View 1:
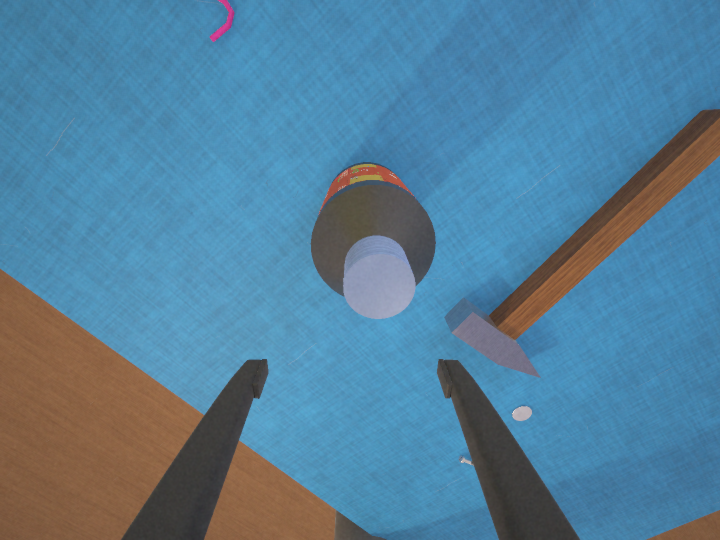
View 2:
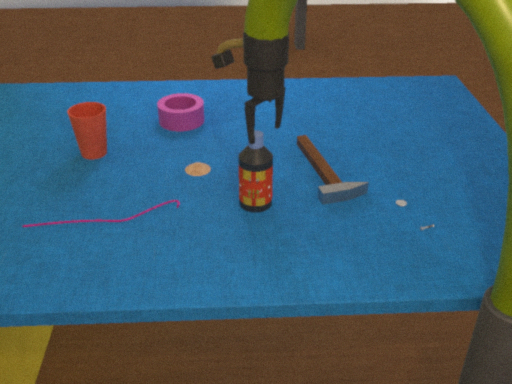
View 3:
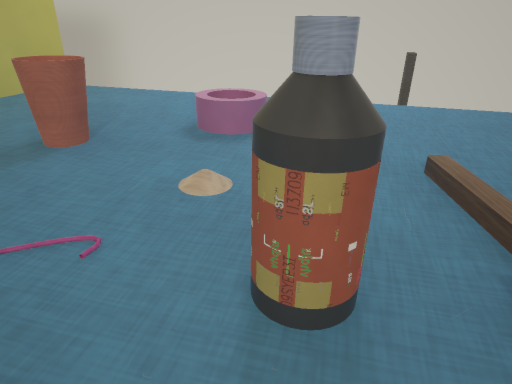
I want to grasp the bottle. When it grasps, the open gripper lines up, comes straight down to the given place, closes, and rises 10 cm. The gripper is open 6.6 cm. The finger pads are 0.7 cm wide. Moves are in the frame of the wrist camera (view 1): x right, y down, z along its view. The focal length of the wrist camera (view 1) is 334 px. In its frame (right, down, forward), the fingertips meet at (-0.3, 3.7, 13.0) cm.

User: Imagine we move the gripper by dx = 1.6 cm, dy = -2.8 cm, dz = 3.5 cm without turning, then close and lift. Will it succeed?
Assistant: No

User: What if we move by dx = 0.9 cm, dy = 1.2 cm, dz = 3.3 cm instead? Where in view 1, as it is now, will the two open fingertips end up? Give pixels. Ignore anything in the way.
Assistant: (305, 370) and (440, 370)

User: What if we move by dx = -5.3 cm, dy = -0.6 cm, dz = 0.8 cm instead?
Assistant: (145, 344) and (305, 344)

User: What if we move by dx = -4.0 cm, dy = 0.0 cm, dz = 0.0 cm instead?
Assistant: (166, 365) and (336, 365)

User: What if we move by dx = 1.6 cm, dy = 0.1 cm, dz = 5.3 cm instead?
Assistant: (323, 340) and (444, 340)
